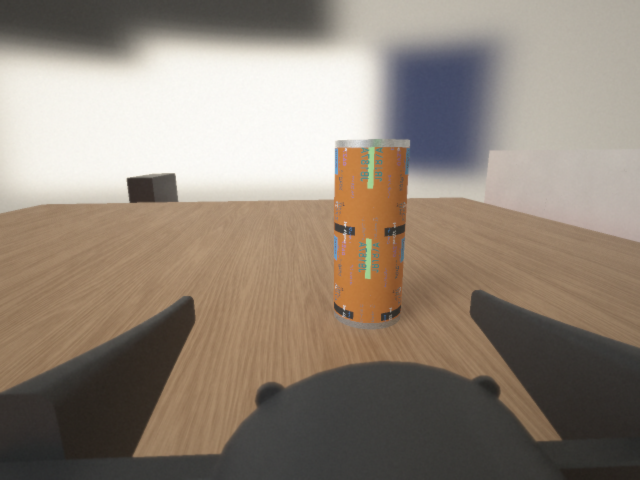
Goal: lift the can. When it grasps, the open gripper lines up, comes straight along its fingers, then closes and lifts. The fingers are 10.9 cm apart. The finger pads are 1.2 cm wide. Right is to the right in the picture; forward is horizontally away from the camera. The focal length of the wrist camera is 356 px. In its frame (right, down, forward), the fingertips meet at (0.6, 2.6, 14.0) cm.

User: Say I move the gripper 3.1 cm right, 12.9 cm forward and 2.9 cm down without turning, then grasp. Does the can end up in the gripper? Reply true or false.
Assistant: true
